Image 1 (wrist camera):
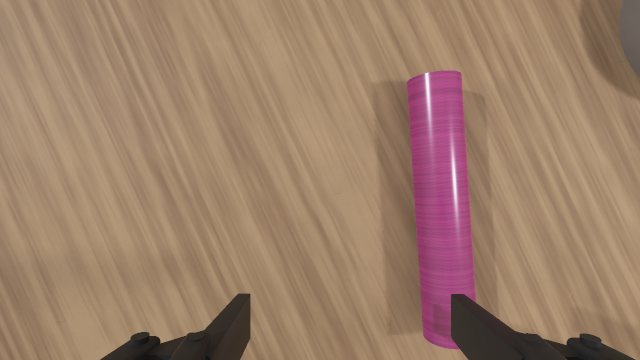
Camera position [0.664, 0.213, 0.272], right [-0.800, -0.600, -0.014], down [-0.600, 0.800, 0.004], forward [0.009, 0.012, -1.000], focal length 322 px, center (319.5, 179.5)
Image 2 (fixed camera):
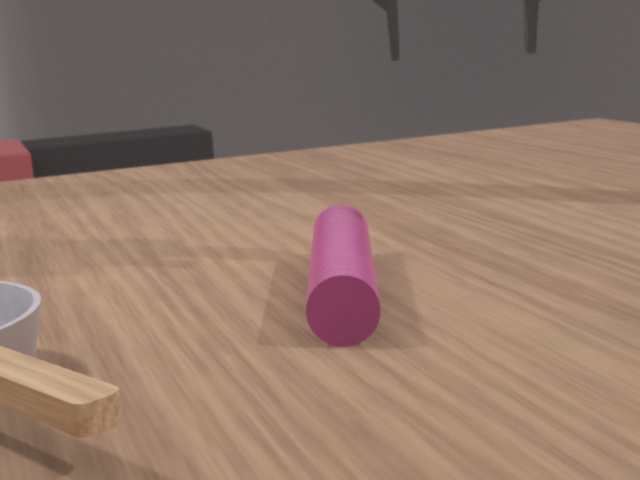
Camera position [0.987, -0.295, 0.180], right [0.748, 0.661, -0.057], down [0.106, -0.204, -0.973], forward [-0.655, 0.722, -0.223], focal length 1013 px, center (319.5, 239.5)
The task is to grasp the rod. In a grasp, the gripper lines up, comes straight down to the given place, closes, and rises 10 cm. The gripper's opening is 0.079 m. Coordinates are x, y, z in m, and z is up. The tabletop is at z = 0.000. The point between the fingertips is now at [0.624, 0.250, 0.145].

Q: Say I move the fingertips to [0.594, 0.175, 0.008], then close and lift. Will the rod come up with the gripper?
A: Yes

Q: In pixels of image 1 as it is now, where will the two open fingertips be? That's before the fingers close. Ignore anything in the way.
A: [372, 193] and [470, 193]

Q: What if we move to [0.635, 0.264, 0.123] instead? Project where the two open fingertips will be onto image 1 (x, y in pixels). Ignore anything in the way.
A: [223, 304] and [394, 304]

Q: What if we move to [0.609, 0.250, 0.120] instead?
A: [286, 311] and [454, 312]

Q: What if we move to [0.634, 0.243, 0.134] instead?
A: [246, 277] and [431, 277]

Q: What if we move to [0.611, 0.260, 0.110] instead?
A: [275, 317] and [431, 317]
